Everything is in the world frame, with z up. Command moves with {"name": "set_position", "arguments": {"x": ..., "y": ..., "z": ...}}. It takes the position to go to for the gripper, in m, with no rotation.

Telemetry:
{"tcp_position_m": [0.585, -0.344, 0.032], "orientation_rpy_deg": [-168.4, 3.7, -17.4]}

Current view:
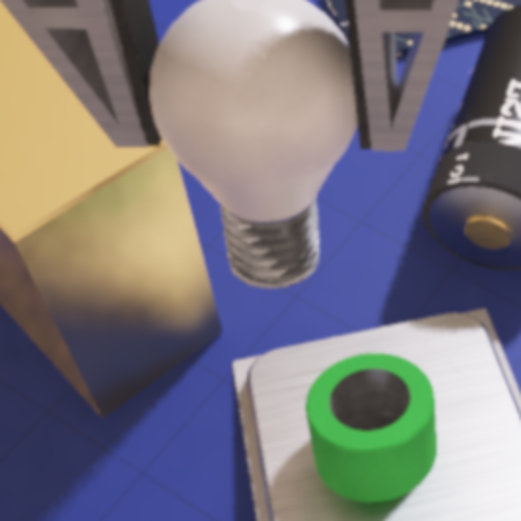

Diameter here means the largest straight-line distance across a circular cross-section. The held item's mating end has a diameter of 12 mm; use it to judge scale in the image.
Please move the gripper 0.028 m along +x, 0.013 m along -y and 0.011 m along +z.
{"name": "set_position", "arguments": {"x": 0.613, "y": -0.357, "z": 0.043}}
